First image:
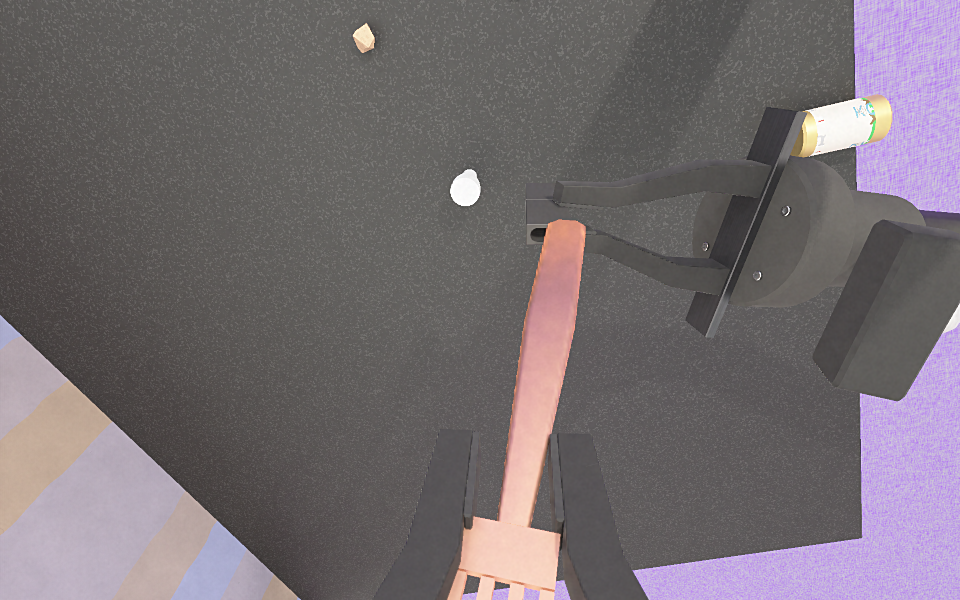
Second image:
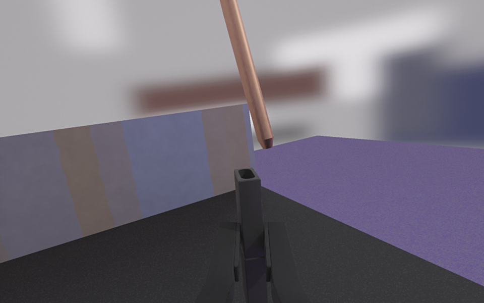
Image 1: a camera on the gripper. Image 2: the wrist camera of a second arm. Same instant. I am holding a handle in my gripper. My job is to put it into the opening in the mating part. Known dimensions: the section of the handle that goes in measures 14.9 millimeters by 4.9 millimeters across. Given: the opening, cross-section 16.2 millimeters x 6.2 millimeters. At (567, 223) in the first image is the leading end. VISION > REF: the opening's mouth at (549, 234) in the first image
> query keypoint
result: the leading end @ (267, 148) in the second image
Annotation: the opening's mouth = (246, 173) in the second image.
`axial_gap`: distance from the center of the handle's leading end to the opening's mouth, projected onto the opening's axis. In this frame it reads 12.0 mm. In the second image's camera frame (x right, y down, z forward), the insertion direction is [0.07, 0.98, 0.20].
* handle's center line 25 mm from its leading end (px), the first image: (561, 258)
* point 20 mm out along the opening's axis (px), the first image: (552, 253)
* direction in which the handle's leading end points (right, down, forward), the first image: [0.23, -0.61, 0.76]
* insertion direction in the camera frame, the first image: [0.07, -0.47, 0.88]
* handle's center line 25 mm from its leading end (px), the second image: (252, 90)
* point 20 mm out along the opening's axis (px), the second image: (243, 129)
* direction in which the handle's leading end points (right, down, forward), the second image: [0.27, 0.96, 0.06]
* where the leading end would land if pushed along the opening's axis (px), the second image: (269, 175)
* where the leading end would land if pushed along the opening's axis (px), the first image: (564, 213)

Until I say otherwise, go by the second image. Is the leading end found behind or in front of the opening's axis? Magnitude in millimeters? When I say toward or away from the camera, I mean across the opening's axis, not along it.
4.2 mm in front

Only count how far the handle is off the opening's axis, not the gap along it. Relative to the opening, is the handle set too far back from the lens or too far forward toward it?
Too far forward toward the lens, 4.2 mm.

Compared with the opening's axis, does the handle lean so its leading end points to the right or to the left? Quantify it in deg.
12 degrees right

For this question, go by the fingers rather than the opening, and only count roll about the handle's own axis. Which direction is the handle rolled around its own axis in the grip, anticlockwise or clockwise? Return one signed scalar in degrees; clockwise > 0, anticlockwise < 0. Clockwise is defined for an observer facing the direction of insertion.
-1

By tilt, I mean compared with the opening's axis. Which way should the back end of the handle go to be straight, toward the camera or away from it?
Toward the camera, by 7°.

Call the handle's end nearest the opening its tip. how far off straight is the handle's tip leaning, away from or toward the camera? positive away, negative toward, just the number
-7°
